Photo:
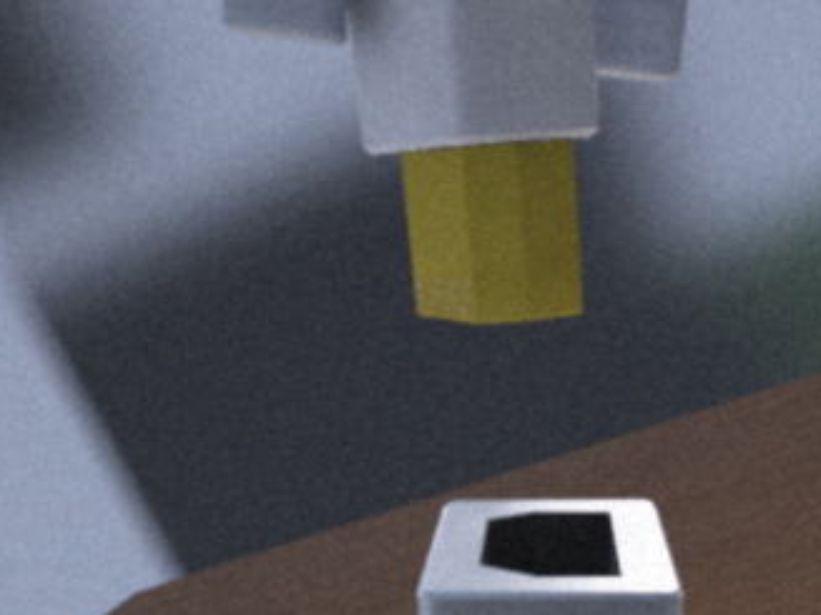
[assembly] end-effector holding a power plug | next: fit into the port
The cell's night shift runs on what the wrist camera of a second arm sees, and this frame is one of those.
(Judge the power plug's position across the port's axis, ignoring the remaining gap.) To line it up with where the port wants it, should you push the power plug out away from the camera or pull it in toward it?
Pull in
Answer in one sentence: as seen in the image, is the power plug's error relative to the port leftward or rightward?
Its error is leftward.
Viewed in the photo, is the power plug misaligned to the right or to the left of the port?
Left
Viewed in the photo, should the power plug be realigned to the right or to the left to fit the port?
Right
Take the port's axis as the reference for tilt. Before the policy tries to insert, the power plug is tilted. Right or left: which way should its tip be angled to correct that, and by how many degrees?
Left, 4 degrees
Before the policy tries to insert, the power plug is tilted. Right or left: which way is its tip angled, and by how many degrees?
Right, 4 degrees
